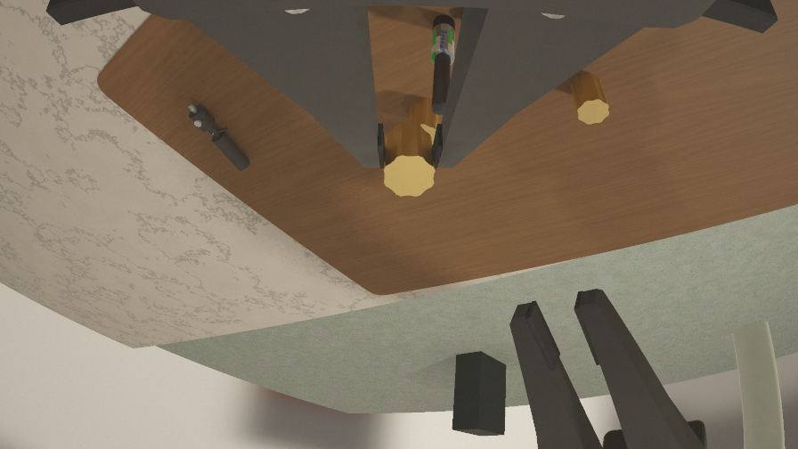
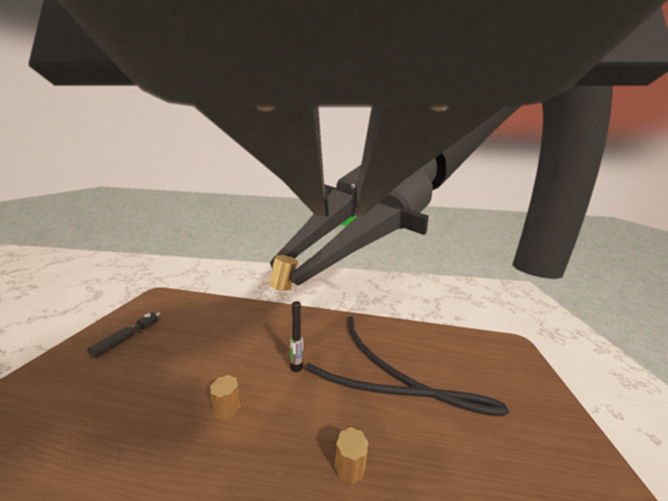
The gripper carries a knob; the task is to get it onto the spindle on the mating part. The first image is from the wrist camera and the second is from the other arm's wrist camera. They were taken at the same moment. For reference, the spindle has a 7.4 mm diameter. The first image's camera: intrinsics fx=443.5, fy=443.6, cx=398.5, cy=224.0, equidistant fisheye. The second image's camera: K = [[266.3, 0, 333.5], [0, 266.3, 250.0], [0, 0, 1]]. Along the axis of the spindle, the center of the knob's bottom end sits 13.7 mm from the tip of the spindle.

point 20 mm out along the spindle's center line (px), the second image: (296, 281)

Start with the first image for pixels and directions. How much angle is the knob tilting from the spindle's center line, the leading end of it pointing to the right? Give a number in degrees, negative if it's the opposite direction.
-5

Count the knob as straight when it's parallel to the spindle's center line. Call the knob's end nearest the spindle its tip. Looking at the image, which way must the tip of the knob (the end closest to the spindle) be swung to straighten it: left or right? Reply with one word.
right
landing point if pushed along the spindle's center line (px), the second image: (280, 300)
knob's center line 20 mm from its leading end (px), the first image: (409, 171)
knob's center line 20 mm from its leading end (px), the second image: (286, 263)
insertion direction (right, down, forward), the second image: [-0.05, 0.93, 0.36]

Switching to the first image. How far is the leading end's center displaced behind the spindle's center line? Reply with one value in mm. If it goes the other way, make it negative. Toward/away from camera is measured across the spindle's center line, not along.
7.0

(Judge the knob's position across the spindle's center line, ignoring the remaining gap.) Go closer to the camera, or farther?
Closer.

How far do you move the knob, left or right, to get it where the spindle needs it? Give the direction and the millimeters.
11.9 mm right

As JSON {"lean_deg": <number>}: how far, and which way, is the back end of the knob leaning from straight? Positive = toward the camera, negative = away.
{"lean_deg": 15}

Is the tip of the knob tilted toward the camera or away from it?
away
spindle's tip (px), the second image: (296, 302)
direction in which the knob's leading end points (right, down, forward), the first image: [0.00, -0.68, 0.74]
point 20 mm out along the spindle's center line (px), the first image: (438, 144)
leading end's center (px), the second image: (280, 285)
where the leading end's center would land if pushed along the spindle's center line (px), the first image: (410, 119)
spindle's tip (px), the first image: (440, 109)
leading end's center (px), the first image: (408, 142)

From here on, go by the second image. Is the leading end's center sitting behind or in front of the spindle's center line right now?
behind

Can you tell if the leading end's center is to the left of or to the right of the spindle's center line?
left
